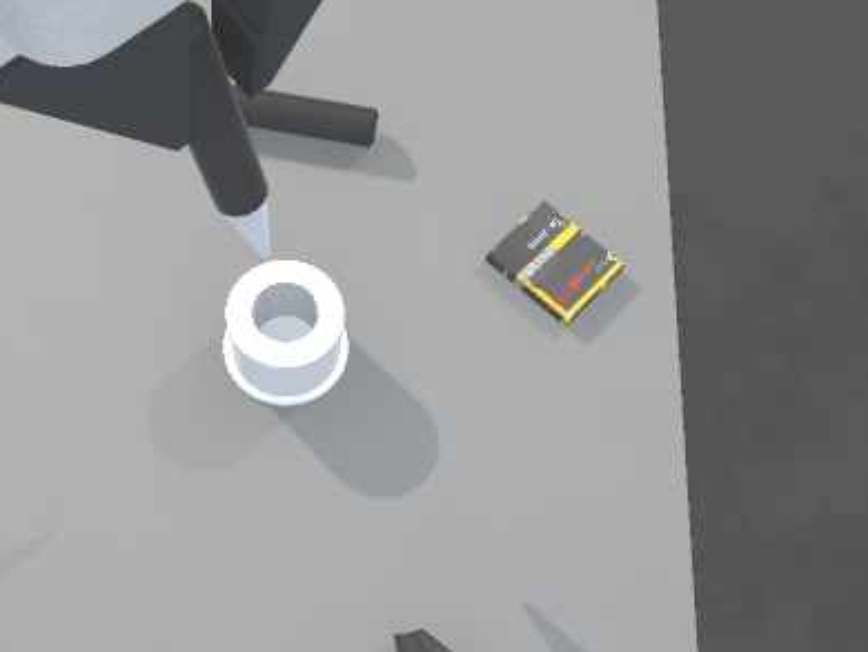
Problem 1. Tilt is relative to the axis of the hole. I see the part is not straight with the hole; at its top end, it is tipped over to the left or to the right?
It is tipped to the left.
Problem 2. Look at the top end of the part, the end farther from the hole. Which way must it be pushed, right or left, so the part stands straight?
Right
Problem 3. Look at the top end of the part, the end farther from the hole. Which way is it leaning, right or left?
Left
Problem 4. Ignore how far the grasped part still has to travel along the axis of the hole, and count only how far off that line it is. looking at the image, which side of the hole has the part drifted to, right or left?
left
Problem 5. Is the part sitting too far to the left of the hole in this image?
Yes
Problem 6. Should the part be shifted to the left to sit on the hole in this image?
No
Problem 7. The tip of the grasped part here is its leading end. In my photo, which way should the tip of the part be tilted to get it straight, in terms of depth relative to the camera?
Away from the camera
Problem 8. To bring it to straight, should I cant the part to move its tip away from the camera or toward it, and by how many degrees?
Tip away from the camera, 7°
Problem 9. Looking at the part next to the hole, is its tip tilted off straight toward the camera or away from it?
Its tip is tilted off toward the camera.
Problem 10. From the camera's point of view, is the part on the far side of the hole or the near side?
The near side
